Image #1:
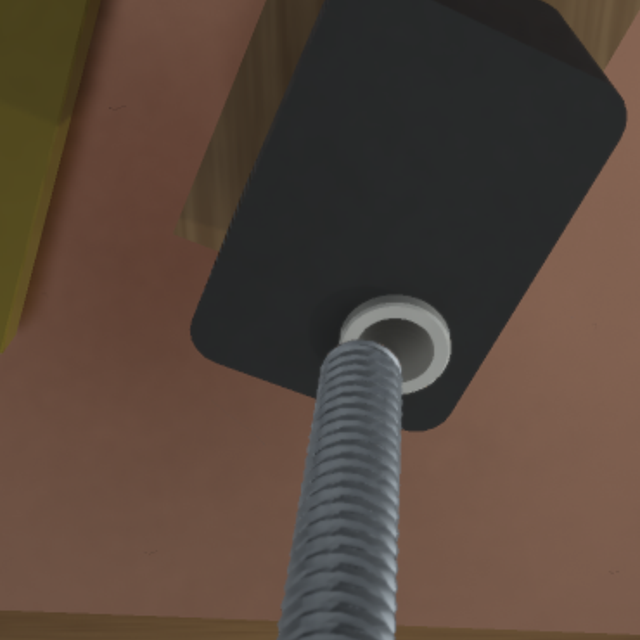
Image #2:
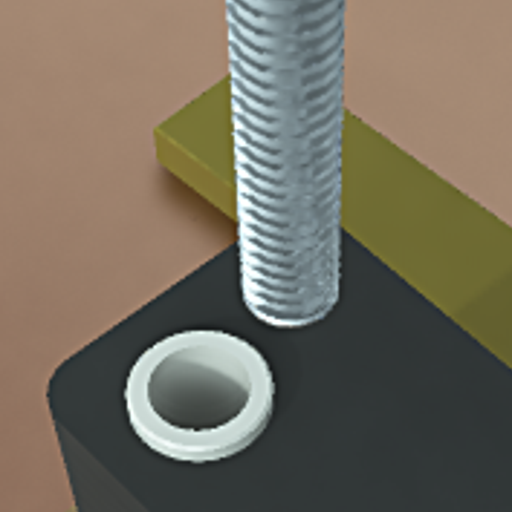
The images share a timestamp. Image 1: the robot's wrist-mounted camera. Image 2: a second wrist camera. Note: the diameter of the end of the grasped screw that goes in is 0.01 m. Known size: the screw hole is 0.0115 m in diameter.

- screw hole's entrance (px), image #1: [394, 351]
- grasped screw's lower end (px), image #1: [361, 370]
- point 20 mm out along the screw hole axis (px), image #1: [394, 448]
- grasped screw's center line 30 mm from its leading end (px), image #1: [342, 577]
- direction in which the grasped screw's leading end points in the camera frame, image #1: [0.00, -0.41, 0.91]
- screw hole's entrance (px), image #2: [199, 387]
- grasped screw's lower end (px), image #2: [290, 291]
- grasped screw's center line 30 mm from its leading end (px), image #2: [287, 72]
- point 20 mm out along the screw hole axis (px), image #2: [184, 274]
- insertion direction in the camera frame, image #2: [0.03, 0.51, 0.86]
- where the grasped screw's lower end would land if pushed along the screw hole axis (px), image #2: [294, 388]
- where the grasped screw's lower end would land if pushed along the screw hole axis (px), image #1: [366, 294]

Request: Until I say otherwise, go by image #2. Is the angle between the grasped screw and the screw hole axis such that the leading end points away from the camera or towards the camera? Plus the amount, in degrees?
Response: towards, 1°

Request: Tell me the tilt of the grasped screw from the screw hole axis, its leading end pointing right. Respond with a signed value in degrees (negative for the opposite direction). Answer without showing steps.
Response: -1

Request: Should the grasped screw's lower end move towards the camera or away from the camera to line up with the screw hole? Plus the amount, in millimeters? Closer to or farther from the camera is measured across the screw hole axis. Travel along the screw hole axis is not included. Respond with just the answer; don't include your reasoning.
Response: away, 1.2 mm

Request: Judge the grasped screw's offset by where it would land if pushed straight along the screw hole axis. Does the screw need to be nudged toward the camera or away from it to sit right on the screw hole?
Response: Away from it

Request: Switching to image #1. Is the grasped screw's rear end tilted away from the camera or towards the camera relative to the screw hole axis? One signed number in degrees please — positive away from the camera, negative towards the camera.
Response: -1
